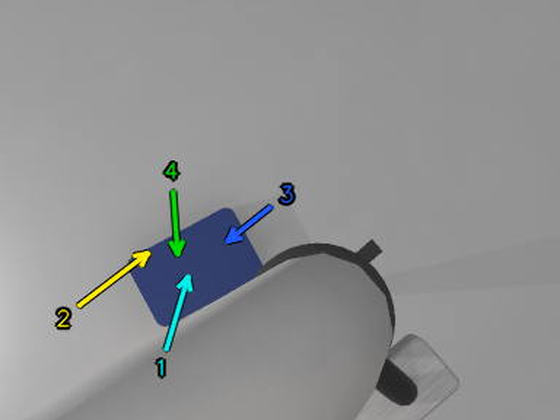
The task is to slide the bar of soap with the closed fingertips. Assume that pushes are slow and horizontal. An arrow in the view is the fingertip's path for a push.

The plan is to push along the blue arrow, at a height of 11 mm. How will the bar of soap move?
It slides along with almost no turn.
